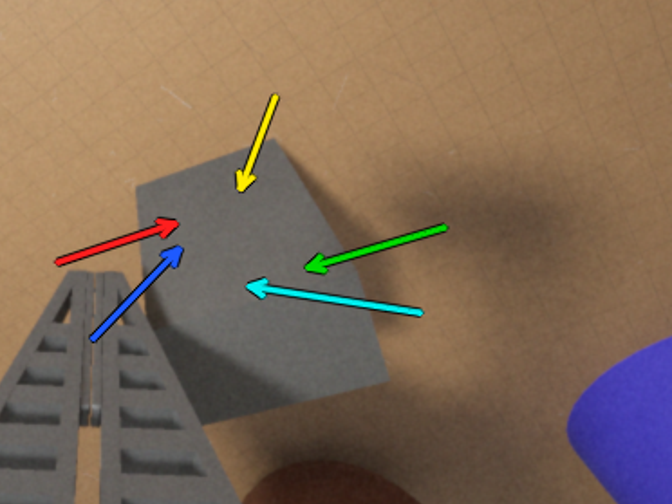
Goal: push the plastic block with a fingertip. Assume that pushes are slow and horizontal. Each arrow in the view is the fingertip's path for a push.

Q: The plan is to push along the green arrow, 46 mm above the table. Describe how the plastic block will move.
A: It slides, and turns counterclockwise by about 20° (seen from above).
